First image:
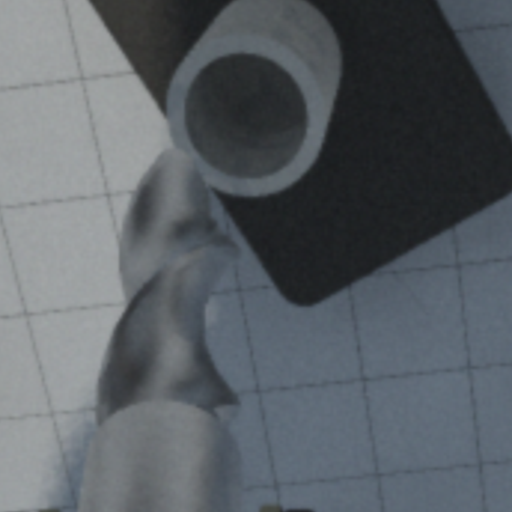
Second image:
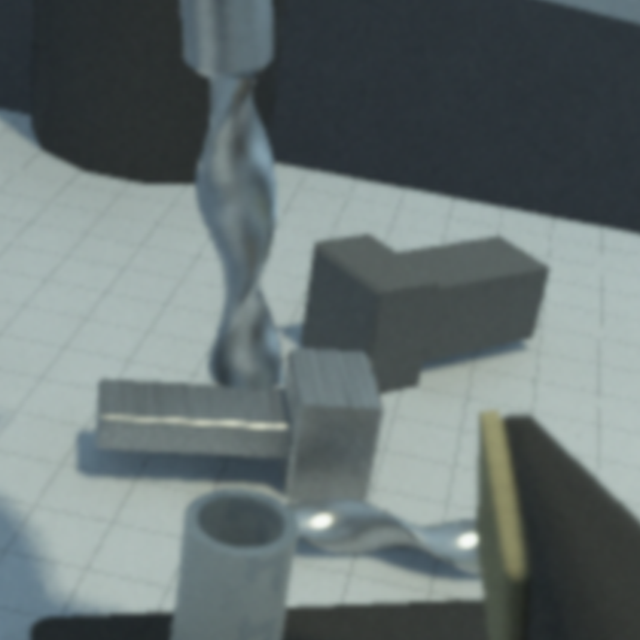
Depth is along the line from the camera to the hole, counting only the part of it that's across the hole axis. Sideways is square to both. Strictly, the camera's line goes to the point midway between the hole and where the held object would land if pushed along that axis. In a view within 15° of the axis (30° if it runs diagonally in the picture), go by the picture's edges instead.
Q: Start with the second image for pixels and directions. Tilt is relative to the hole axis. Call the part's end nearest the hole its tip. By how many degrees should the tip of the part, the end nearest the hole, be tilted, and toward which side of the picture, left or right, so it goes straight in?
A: 8° to the left
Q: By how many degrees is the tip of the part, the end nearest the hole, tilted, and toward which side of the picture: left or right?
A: 8° to the right
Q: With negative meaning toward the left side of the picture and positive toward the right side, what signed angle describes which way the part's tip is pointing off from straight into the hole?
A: +8°
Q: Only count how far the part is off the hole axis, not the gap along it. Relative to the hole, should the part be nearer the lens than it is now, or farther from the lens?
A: Nearer
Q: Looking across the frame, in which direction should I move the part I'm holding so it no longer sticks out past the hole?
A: To the right.
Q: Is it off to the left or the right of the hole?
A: left
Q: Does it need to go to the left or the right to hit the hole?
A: right
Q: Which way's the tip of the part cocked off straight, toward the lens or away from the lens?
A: Away
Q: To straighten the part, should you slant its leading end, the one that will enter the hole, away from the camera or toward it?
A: toward
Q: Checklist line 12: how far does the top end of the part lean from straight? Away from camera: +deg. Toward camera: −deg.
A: -4°
